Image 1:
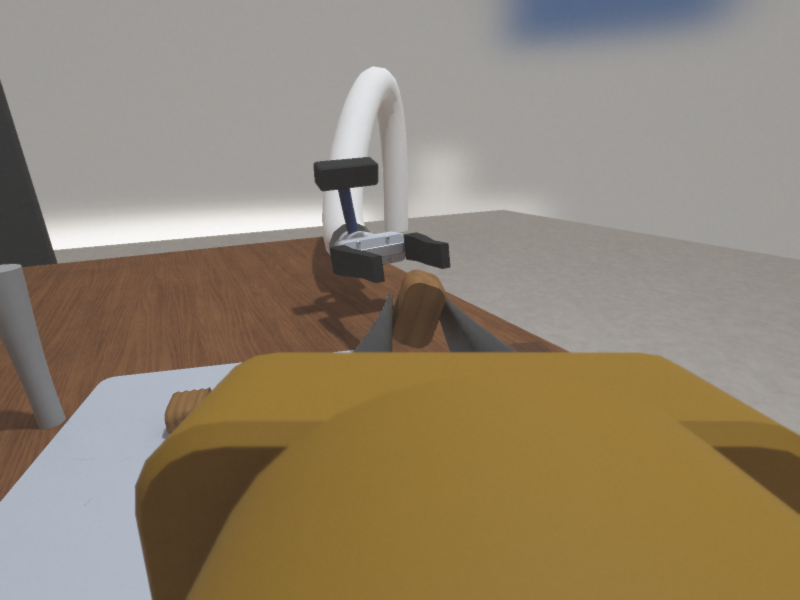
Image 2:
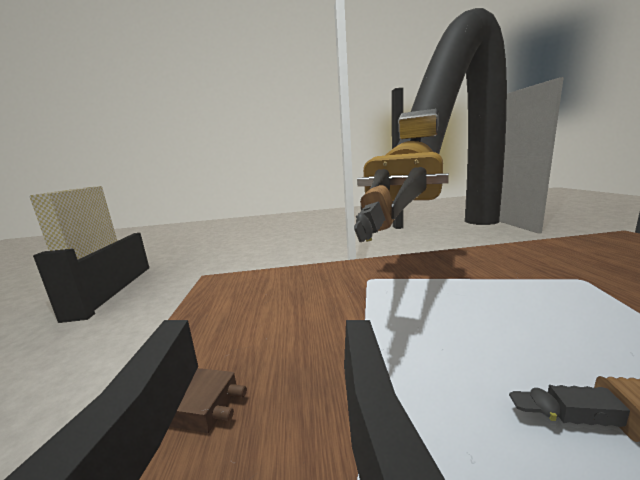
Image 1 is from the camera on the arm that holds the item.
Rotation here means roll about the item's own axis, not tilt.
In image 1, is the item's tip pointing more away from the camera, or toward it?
away
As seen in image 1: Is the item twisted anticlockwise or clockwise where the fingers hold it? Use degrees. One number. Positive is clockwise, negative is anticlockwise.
18
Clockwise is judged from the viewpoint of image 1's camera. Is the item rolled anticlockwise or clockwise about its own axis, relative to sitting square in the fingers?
clockwise
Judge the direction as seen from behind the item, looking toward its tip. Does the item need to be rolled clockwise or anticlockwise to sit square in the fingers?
anticlockwise
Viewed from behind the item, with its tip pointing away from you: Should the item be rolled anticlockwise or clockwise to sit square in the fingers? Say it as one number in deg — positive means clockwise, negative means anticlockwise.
-18
